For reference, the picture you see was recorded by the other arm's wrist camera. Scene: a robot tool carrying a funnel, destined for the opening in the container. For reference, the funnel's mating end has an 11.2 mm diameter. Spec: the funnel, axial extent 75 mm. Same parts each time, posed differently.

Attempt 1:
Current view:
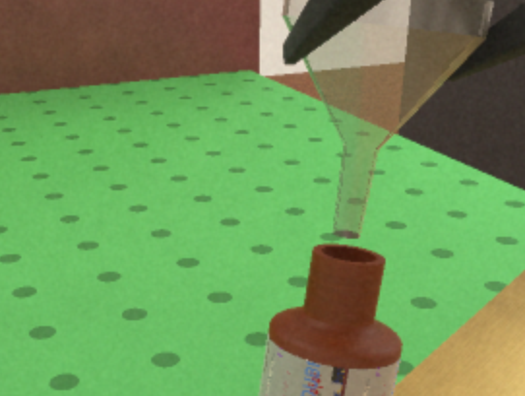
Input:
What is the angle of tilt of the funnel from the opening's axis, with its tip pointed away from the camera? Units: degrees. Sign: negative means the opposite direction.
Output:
0
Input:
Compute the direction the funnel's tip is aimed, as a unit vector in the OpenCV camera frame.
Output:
[-0.11, 0.95, 0.30]
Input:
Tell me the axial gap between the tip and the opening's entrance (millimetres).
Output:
6.5 mm

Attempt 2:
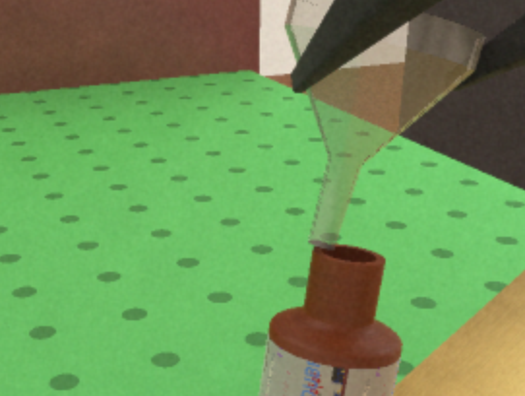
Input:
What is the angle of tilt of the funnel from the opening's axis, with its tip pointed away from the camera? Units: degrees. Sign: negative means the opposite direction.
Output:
-4
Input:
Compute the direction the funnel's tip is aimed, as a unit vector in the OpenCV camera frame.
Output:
[-0.23, 0.94, 0.25]
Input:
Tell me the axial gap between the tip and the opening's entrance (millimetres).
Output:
0.7 mm
